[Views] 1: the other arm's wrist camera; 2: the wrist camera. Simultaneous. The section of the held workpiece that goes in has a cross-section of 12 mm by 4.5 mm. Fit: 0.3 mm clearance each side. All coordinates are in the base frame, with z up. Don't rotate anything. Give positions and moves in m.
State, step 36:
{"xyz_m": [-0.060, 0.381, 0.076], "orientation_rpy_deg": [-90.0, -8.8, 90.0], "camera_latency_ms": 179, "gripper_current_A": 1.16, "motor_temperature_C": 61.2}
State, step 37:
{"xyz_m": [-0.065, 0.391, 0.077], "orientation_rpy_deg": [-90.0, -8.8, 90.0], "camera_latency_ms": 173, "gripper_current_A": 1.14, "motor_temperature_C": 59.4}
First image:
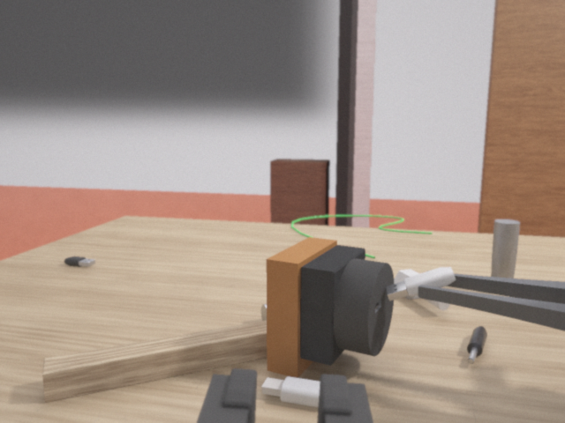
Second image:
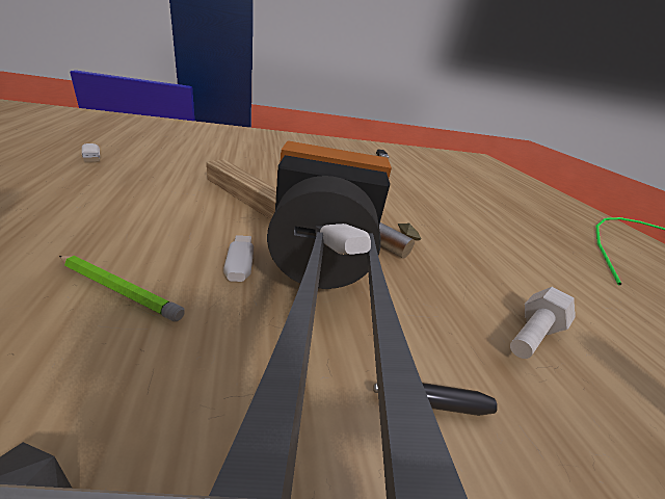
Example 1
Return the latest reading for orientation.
[-90.0, -8.8, 90.0]
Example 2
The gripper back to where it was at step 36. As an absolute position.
[-0.060, 0.381, 0.076]
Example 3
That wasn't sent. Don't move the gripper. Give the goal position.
[-0.065, 0.391, 0.077]
